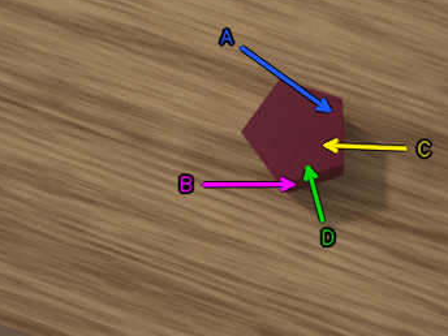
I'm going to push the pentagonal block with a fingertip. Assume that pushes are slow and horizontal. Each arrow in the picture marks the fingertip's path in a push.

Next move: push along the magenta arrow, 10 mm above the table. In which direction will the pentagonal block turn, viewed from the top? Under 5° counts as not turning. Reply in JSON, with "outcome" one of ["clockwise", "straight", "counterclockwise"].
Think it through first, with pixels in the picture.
The push goes from (204, 184) to (292, 184).
In the picture, it goes mostly right.
The center of mass is at (300, 139).
The push's line passes below the center of mass.
Pushing right, below the center of mass, turns it counterclockwise.
Answer: {"outcome": "counterclockwise"}
